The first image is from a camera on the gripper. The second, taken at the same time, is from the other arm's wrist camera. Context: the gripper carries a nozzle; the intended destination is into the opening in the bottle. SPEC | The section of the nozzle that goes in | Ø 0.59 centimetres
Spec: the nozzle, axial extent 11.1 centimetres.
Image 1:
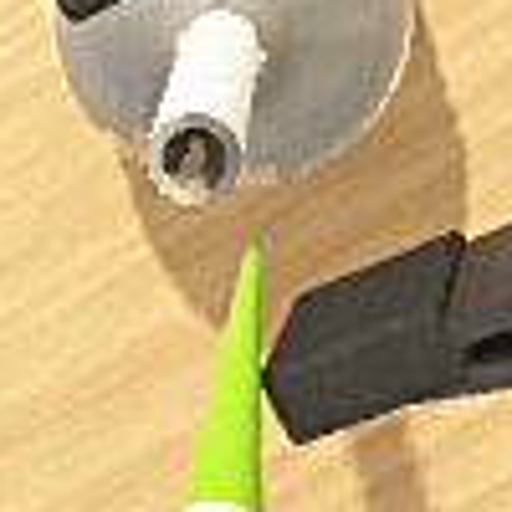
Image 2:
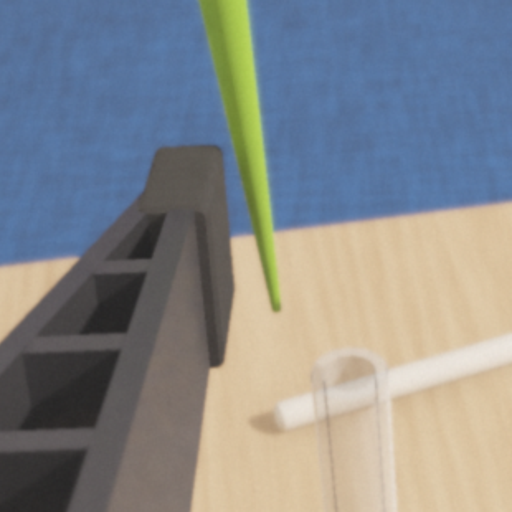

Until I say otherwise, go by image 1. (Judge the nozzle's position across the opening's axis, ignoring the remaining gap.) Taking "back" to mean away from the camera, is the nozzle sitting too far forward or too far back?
too far back

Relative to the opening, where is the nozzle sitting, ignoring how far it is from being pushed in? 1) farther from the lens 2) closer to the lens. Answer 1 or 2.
1

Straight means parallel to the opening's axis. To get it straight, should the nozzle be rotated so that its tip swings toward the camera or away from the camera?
Away from the camera

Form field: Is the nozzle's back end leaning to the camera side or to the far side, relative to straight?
The back end leans 4° to the far side.

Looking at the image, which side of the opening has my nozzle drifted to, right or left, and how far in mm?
Right, 6.9 mm

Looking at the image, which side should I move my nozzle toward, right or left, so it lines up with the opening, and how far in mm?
Left, 6.9 mm
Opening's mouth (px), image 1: (194, 159)
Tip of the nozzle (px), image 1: (253, 250)
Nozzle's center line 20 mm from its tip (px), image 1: (242, 339)
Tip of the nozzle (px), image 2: (276, 309)
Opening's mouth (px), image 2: (349, 373)
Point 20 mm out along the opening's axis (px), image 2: (338, 237)
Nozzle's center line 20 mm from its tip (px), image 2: (250, 157)
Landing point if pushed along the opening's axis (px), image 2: (286, 393)
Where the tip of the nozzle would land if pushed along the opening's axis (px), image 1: (257, 211)

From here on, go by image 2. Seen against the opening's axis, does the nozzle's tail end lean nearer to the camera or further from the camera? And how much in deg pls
Further, 2°

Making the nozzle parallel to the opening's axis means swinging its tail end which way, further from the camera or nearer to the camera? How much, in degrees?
Nearer, 2°
